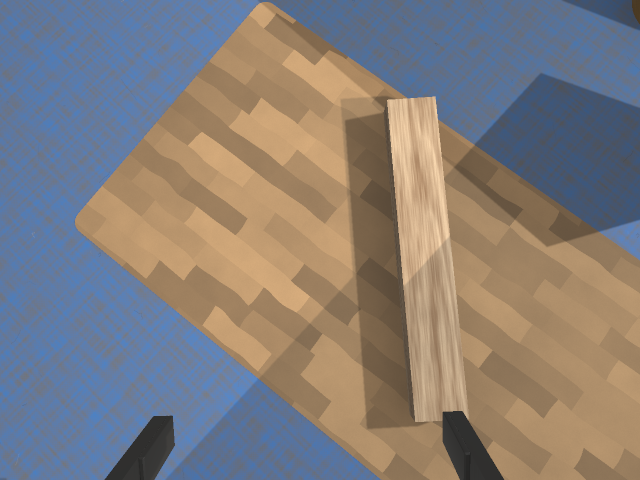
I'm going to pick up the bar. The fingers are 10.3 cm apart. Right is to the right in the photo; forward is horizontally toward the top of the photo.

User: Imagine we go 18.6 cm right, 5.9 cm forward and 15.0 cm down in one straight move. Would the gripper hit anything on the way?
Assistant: No.
